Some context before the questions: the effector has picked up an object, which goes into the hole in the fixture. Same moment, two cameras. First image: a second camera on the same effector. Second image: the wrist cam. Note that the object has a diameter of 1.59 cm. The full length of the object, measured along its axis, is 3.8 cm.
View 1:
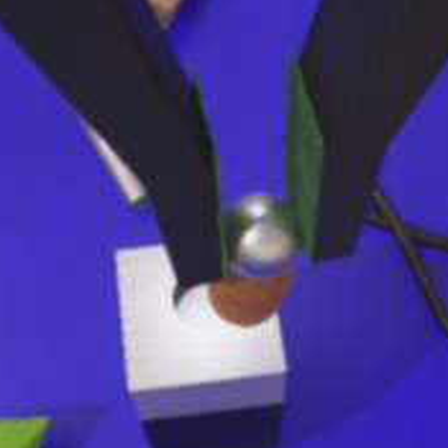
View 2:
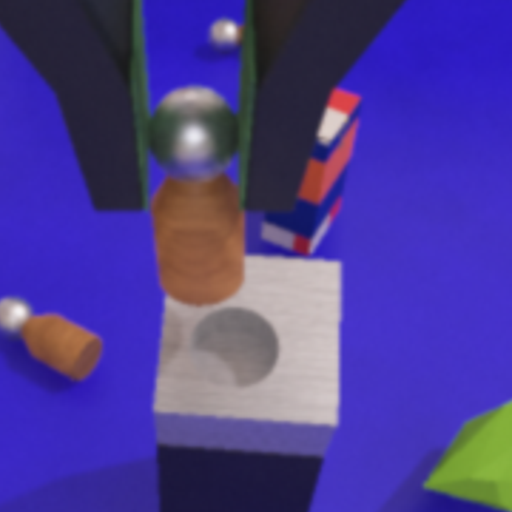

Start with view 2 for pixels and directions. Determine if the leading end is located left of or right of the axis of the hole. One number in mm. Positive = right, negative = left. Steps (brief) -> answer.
Leading end at (201, 276), hole at (234, 346)
Gap along the axis ≈ 13.3 mm
Pushed straight in, it lands at (201, 310)
Its miss has a component of 34.6 px left
Scale that way ≈ 5.06 px/mm
Offset = 34.6 / 5.06 = 6.8 mm
Final answer: -6.8
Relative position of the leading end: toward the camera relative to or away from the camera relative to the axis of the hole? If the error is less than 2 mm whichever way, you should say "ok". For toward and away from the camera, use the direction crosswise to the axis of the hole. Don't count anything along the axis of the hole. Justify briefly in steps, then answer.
View 2: leading end at (201, 276), hole at (234, 346)
View 1: leading end at (244, 291), hole at (210, 296)
Let g be the gap along the axis, d the offset away from view 2's camera, and s the offset to the right in view 2
s ≈ -6.8 mm
In view 2 it looks 12.4 mm out along the axis: 0.44 g + 0.9 d + 0.04 s = 12.4
In view 1 it looks 0.3 mm out along the axis: 0.49 g - 0.87 d - 0.04 s = 0.3
Solving: g = 13.4 mm, d = 7.5 mm
Final answer: Away
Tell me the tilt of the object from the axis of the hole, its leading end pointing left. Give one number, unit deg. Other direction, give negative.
-3
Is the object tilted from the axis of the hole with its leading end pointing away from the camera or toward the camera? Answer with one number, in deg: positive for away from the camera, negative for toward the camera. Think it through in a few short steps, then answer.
If it were straight, the object would be seen about 31° from end-on
It's seen about 44° from end-on
Its rear end leans 44 - 31 = 13° away from the camera, so its leading end points toward the camera
Final answer: -13
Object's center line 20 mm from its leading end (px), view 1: (253, 258)
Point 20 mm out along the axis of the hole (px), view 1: (205, 247)
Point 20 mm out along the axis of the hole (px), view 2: (239, 296)
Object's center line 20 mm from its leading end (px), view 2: (196, 191)
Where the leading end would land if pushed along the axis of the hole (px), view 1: (245, 321)
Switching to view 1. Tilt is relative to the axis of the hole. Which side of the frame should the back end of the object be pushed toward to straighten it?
Left
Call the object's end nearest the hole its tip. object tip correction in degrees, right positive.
5
